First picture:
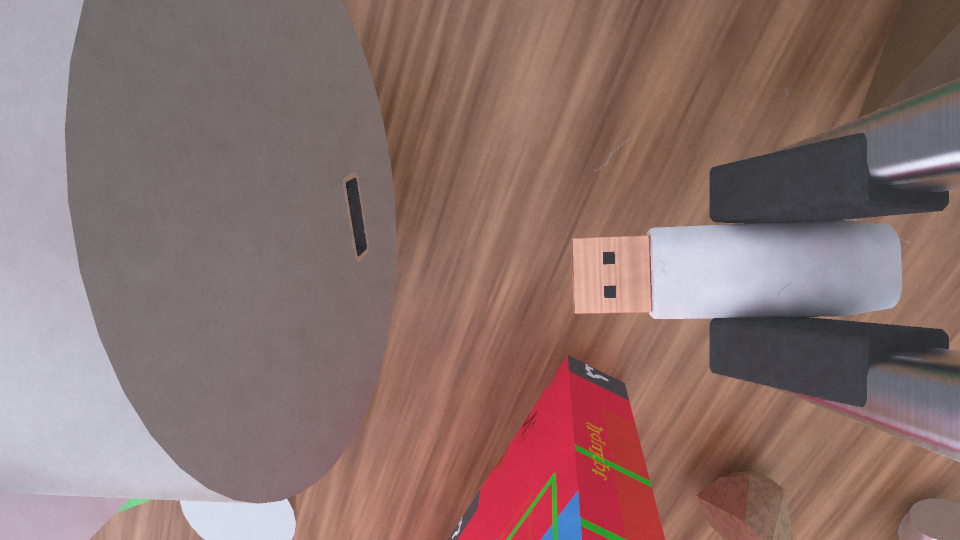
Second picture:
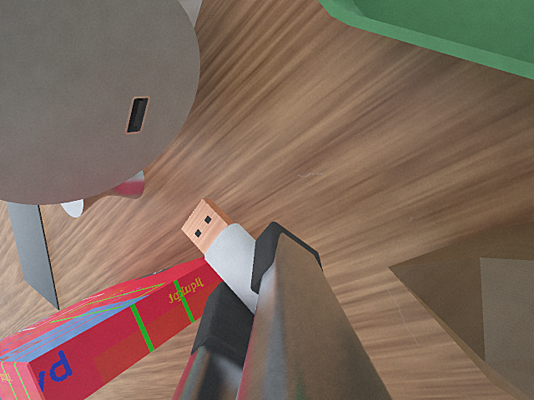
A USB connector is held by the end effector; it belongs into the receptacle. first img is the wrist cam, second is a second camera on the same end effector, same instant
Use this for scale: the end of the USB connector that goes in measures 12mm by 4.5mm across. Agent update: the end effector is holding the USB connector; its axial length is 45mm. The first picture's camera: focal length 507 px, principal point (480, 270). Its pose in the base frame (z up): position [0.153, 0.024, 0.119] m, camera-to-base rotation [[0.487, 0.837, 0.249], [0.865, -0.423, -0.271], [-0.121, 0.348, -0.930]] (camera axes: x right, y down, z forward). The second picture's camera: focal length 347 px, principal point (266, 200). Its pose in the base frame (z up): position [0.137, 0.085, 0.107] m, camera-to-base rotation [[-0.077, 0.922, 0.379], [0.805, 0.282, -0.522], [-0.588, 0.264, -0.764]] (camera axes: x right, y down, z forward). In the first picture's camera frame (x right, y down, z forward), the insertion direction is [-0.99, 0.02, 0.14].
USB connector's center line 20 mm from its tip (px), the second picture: (239, 260)
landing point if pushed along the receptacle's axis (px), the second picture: (129, 144)
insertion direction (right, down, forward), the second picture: [-0.69, -0.65, 0.31]
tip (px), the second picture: (195, 213)
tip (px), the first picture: (572, 275)
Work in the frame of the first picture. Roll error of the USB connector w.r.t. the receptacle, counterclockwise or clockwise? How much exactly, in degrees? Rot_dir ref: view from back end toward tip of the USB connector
clockwise, 20°
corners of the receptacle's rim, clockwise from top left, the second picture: (134, 98), (148, 97), (140, 131), (126, 132)
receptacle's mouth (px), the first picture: (356, 217)
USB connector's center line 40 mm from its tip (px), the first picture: (845, 267)
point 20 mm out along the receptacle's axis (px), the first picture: (476, 212)
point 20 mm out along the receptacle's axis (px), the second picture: (176, 154)
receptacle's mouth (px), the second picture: (137, 115)
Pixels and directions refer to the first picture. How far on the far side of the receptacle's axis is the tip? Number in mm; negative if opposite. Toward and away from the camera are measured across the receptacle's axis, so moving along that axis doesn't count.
2.9
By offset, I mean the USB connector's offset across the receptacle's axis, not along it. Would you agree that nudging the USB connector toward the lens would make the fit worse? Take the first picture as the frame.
No
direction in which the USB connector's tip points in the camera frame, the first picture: [-0.98, 0.03, 0.17]
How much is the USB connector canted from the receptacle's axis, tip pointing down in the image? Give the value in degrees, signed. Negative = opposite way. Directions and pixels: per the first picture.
1
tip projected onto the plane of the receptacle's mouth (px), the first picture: (365, 280)
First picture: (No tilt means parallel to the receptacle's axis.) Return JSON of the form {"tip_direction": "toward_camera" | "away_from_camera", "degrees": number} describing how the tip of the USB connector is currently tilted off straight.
{"tip_direction": "away_from_camera", "degrees": 2}
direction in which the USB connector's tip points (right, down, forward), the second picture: [-0.69, -0.64, 0.34]
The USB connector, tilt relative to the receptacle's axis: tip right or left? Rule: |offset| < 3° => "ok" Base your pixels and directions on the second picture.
ok
